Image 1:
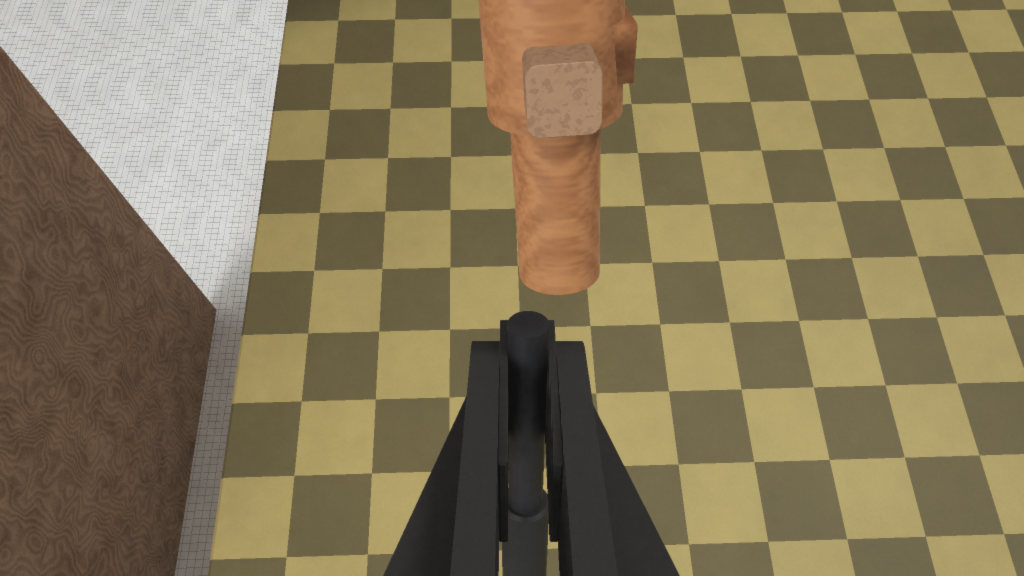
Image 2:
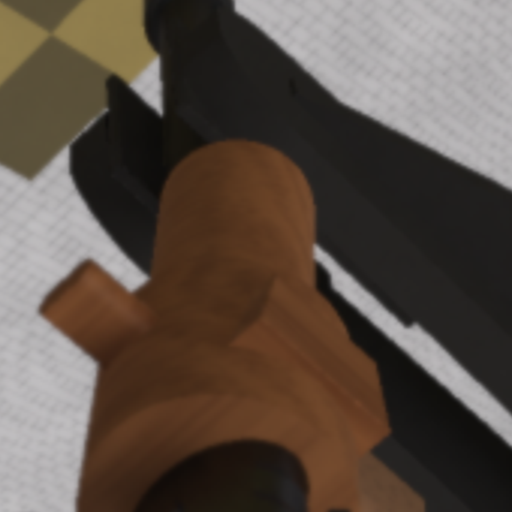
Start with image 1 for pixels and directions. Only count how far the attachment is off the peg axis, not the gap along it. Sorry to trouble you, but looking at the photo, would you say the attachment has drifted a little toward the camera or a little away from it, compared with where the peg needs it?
away

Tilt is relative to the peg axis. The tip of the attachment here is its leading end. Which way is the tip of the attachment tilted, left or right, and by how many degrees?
Right, 3.5 degrees

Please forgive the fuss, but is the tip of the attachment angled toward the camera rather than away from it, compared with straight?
Yes

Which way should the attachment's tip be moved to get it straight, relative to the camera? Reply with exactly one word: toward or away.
away

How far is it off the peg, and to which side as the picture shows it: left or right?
4 mm to the right

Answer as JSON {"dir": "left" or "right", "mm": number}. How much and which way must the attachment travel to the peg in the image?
{"dir": "left", "mm": 4}

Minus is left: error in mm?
4 mm
